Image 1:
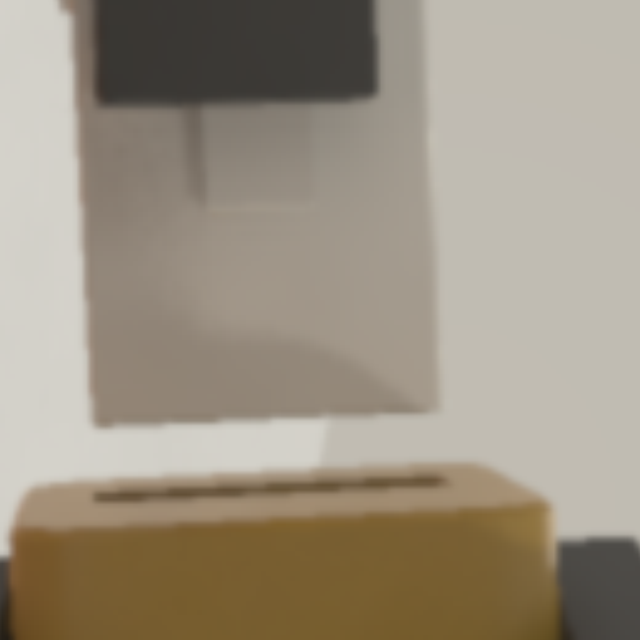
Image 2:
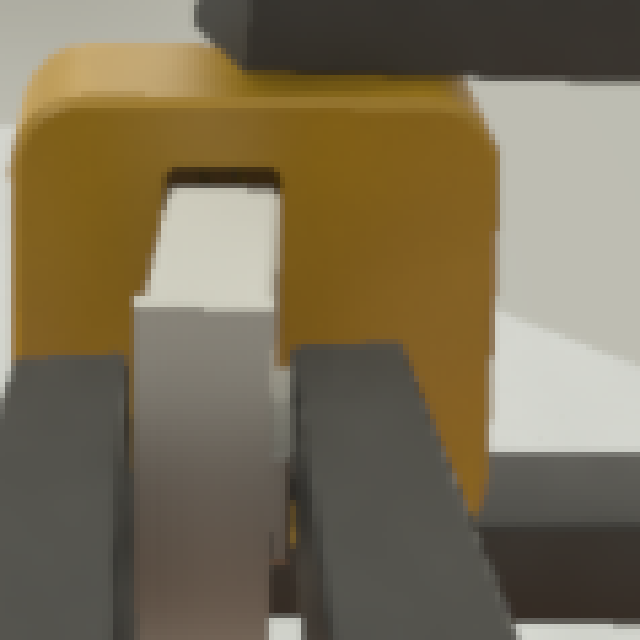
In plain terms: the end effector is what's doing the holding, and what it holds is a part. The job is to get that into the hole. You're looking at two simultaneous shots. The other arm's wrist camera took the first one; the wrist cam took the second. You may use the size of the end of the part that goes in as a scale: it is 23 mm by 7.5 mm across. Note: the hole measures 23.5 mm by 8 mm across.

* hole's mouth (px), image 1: (271, 488)
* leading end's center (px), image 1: (266, 419)
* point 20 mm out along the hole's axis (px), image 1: (257, 185)
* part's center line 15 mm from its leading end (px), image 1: (255, 192)
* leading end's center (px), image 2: (222, 350)
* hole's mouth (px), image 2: (221, 328)
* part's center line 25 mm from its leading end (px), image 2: (205, 479)
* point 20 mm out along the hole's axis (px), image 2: (226, 424)
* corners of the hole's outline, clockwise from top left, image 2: (164, 165), (281, 166), (275, 485), (163, 485)
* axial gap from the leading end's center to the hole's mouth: 4.6 mm
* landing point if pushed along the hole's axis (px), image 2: (221, 329)
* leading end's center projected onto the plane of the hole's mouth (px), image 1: (269, 488)
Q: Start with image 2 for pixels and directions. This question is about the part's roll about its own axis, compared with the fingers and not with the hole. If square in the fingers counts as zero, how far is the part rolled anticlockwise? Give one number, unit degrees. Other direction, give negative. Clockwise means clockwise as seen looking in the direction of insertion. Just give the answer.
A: -2.7
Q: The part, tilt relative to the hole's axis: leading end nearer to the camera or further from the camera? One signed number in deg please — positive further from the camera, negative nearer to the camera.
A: 0.2
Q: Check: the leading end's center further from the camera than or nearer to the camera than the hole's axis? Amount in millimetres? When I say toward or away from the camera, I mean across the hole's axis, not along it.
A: further, 0.1 mm
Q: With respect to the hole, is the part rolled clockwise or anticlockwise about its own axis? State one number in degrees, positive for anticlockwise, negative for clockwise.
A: 0.1
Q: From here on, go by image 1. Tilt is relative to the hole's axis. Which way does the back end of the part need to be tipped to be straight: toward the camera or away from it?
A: The back end needs to be tipped toward the camera.
